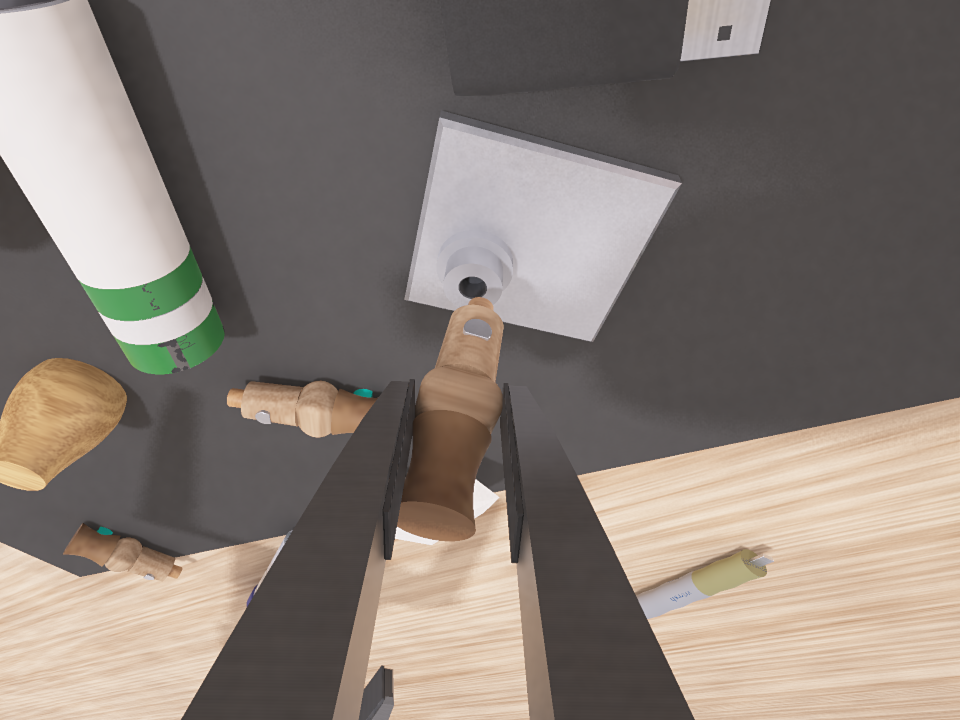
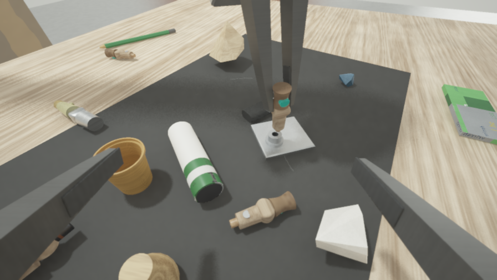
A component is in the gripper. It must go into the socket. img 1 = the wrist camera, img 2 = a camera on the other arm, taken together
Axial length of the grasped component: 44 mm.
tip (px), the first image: (481, 306)
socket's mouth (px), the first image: (472, 288)
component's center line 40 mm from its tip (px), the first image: (436, 499)
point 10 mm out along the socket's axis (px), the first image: (469, 321)
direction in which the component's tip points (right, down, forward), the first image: [0.16, -0.75, 0.64]
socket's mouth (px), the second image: (275, 134)
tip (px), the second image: (277, 129)
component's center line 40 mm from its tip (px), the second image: (281, 92)
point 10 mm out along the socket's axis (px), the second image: (276, 125)
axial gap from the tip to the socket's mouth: 5 mm
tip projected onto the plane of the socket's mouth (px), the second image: (277, 133)
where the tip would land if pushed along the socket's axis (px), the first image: (482, 291)
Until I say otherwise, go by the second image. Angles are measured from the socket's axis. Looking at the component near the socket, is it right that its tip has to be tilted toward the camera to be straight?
Yes
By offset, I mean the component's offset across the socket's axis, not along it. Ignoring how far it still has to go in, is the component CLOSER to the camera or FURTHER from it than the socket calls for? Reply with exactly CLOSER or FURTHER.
FURTHER
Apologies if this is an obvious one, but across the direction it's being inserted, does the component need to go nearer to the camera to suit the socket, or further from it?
nearer
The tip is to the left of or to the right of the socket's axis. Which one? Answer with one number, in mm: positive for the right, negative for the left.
2
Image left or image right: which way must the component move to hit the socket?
Image left
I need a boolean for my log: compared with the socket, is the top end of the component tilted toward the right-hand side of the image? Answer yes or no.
no
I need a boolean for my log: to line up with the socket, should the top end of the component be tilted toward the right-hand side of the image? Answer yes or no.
yes
